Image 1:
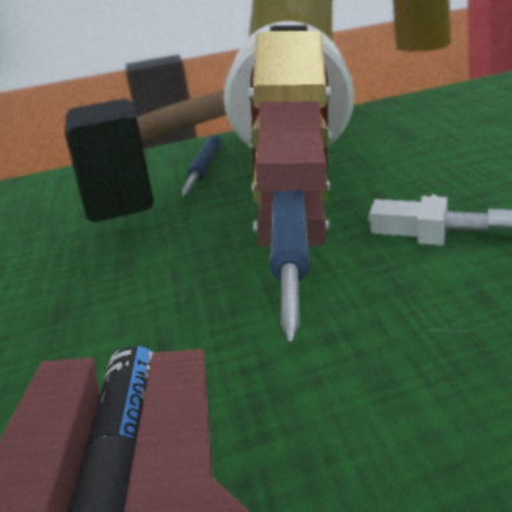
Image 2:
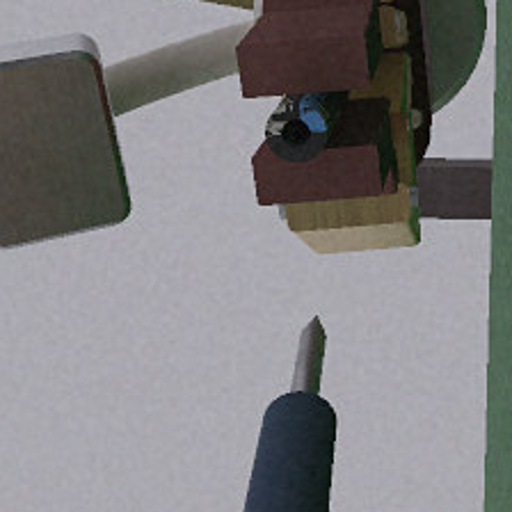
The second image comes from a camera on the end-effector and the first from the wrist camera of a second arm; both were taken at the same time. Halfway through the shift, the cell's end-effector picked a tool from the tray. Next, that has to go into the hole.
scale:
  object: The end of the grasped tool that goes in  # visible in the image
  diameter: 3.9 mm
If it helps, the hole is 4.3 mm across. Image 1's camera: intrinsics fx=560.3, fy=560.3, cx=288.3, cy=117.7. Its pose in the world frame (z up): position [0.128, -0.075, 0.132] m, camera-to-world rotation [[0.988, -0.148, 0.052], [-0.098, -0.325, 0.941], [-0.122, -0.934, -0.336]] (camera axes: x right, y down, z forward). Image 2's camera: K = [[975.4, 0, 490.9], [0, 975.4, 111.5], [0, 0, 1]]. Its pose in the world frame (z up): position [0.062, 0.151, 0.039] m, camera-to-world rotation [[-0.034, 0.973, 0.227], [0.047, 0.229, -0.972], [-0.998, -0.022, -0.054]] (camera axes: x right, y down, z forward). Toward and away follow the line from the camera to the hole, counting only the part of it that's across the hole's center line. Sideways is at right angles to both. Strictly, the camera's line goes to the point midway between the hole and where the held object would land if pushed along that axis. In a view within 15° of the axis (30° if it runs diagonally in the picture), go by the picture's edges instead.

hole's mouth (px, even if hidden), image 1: (134, 367)
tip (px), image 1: (290, 342)
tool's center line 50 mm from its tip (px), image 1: (288, 219)
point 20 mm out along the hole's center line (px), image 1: (149, 296)
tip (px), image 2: (316, 317)
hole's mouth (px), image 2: (296, 133)
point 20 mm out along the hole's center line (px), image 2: (272, 171)
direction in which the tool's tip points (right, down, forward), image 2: [-0.09, -0.31, 0.95]
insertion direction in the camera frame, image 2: [-0.04, -0.23, 0.97]
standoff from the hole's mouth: 3.3 mm
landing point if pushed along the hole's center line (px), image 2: (319, 308)
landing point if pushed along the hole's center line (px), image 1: (292, 354)
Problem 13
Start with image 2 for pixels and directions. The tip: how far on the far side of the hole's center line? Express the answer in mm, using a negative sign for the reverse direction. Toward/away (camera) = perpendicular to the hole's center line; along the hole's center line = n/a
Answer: 25.0
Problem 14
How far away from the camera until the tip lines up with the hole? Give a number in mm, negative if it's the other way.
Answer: -25.0
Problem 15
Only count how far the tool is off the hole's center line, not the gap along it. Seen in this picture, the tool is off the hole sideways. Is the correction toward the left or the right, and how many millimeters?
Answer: Toward the left, 13.5 mm
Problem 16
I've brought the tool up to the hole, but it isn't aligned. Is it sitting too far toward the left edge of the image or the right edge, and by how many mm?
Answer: The right edge, 13.5 mm
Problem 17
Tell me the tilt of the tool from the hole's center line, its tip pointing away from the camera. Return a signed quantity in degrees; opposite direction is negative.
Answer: -4
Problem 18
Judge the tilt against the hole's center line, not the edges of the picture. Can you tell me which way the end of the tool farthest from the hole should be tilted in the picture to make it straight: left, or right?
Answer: Left
